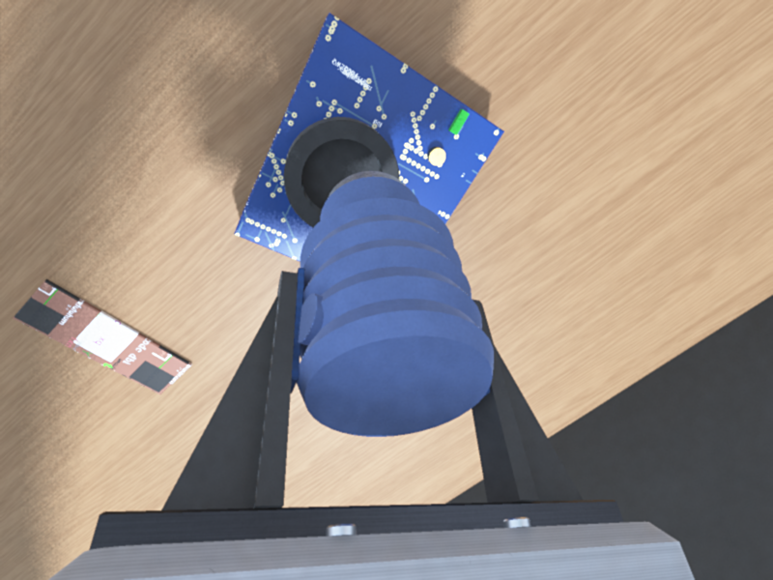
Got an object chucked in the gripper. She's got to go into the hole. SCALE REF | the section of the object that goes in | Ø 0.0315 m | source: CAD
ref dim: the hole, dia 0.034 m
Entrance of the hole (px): (343, 181)
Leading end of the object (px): (369, 208)
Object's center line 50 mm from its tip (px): (386, 312)
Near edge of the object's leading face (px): (354, 173)
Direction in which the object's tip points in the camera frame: [-0.12, -0.71, 0.69]
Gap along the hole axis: 29 mm
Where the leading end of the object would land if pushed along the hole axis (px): (359, 186)

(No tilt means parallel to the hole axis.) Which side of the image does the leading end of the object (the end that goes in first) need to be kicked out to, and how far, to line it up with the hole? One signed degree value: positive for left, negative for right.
7.8°

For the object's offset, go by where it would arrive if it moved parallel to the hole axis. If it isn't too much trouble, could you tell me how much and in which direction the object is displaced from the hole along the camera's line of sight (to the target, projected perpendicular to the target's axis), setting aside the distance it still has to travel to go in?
4 mm away from the camera

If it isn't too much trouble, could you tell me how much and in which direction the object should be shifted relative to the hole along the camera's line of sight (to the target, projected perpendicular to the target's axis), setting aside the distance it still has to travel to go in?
4 mm toward the camera

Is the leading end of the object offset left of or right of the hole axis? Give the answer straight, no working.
Right

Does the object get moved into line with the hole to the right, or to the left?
left

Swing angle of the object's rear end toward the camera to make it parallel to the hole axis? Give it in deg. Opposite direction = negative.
14.6
